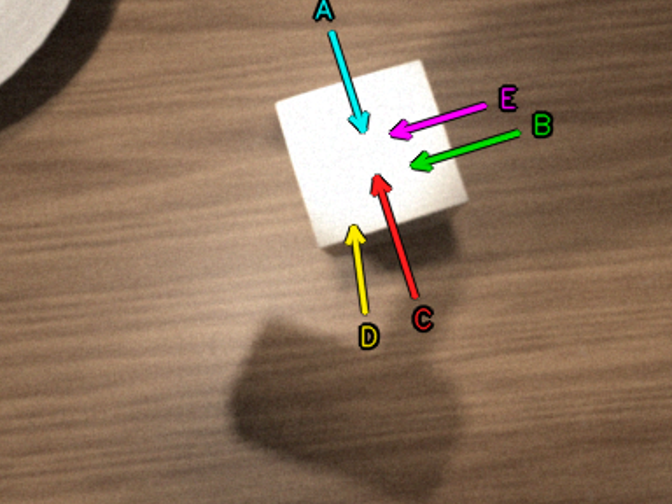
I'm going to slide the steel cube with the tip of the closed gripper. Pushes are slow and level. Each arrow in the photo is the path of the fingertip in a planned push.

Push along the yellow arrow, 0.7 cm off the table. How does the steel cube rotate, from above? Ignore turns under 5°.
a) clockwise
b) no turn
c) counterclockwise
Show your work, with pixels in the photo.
The push goes from (365, 312) to (353, 228).
In the photo, it goes mostly up.
The center of mass is at (372, 168). Projected to the push's height, it's at (373, 177).
The push's line passes left of the center of mass.
Pushing up, left of the center of mass, turns it clockwise.
Answer: a
